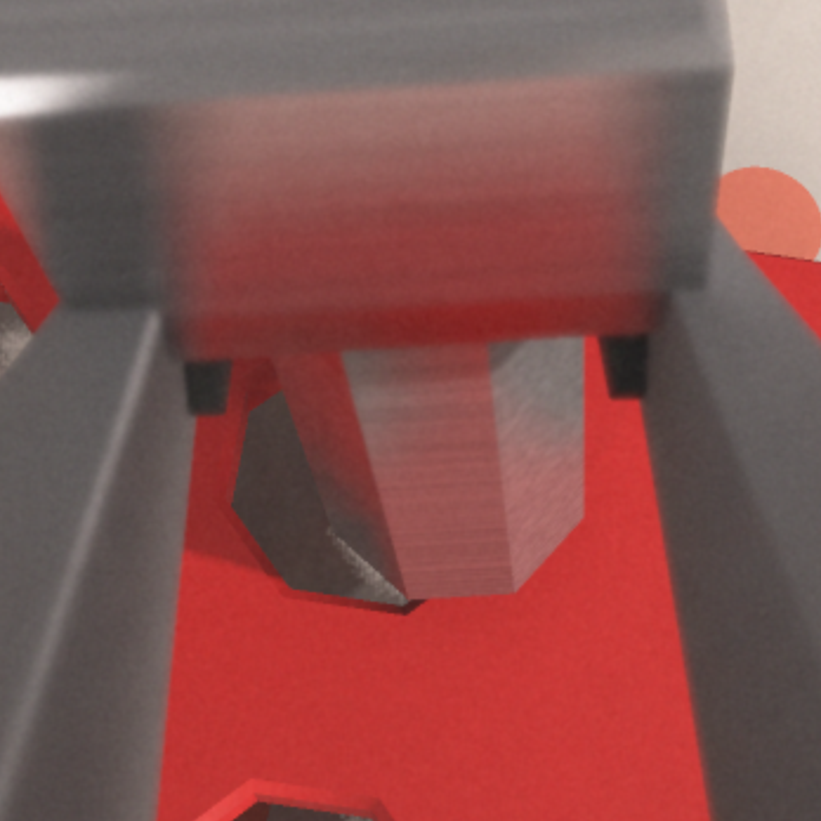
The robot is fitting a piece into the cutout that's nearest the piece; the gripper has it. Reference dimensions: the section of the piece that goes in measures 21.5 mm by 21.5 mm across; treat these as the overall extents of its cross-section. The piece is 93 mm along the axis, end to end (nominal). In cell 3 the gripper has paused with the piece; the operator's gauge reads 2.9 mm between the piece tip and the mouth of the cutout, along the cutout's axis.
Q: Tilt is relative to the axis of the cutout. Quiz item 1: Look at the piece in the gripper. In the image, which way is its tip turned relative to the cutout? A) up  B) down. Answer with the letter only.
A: B
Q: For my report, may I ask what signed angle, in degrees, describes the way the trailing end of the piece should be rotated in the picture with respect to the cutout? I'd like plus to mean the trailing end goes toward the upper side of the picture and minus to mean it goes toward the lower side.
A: -5°
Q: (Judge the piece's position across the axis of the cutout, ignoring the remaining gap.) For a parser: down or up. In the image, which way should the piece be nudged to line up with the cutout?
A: up
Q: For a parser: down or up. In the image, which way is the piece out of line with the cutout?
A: down
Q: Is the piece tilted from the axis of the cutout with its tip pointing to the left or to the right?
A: Right
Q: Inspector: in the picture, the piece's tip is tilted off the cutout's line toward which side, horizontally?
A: Right
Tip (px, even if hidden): (457,479)
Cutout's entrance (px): (368,461)
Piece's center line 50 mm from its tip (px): (412,213)
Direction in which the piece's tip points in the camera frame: [0.05, 0.48, 0.87]
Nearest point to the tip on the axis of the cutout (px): (368,452)
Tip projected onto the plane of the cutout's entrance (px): (455,488)
